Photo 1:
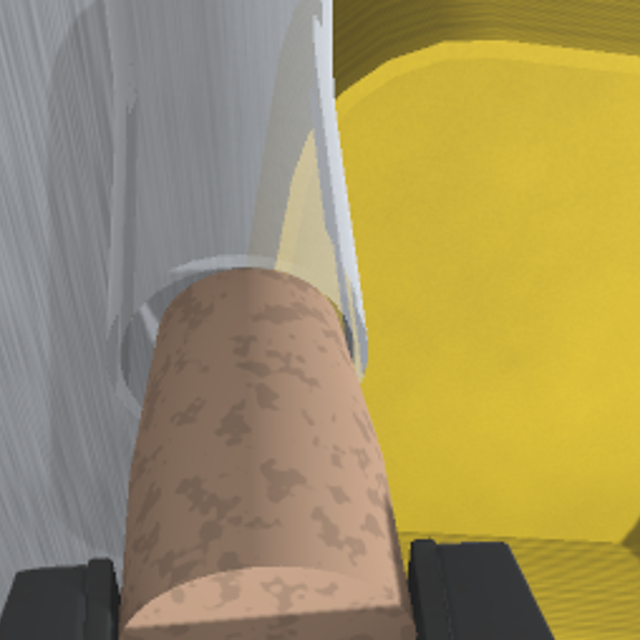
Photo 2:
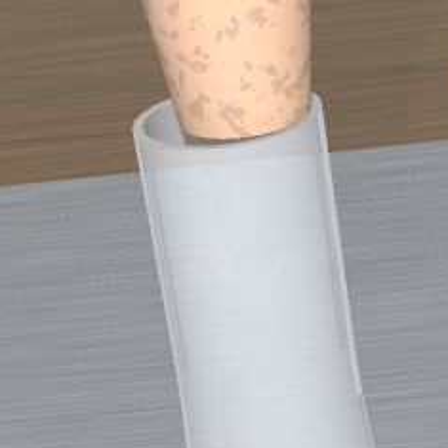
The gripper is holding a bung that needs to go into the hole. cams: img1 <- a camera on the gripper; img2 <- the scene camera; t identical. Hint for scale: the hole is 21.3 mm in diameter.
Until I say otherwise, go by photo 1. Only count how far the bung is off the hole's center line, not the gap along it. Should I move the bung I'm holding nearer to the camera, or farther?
I should move it farther.
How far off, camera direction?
2 mm too close to the camera.
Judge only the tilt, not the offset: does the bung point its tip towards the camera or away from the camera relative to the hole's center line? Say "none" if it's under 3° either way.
none
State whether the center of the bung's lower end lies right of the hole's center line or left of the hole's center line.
Right
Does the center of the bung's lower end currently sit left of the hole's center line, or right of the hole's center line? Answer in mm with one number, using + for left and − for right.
-1
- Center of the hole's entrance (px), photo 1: (237, 361)
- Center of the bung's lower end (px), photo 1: (249, 341)
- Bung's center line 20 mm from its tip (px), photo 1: (259, 517)
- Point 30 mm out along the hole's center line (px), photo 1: (251, 639)
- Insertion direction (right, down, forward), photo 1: [-0.05, -0.82, 0.57]
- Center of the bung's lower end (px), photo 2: (245, 115)
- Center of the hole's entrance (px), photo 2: (227, 115)
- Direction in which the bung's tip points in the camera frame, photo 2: [0.11, 0.88, 0.47]
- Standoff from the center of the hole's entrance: 0 mm
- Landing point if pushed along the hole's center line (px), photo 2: (245, 116)
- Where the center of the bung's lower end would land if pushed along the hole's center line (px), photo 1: (249, 340)
